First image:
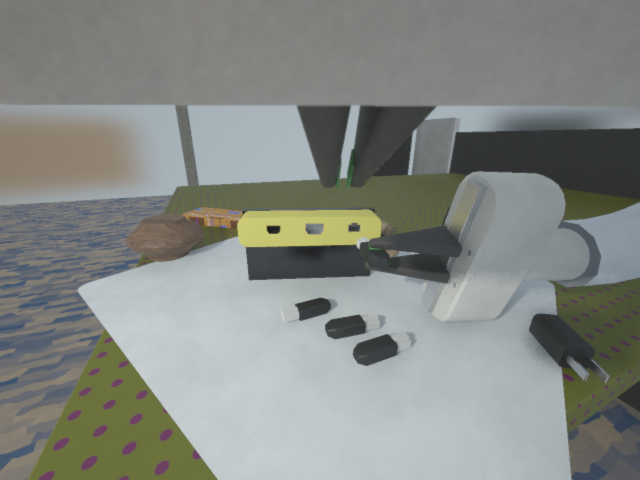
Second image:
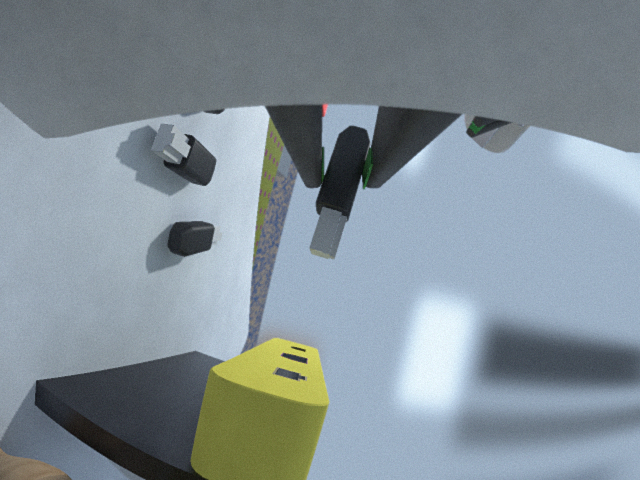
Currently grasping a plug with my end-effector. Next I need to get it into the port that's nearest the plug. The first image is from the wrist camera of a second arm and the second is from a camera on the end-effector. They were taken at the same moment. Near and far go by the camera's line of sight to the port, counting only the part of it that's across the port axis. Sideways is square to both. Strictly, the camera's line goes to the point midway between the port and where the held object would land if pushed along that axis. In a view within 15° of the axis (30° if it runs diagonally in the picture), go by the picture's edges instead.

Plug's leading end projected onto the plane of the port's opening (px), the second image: (287, 373)
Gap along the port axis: 42 mm
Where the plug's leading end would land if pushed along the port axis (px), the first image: (354, 228)
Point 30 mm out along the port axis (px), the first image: (360, 238)
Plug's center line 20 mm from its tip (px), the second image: (336, 200)
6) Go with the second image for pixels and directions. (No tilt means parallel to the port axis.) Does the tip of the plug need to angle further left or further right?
Further right
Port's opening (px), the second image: (287, 373)
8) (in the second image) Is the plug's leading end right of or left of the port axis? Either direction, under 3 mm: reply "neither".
neither
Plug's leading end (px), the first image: (362, 242)
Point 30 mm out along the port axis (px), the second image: (310, 287)
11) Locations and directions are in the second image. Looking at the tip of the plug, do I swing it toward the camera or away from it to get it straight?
Toward
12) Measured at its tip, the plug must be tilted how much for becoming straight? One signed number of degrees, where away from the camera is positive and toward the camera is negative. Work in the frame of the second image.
-4°
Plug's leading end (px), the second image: (319, 254)
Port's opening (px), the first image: (354, 228)
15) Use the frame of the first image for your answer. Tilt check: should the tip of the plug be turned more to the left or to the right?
right
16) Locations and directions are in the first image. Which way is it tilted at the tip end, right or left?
left
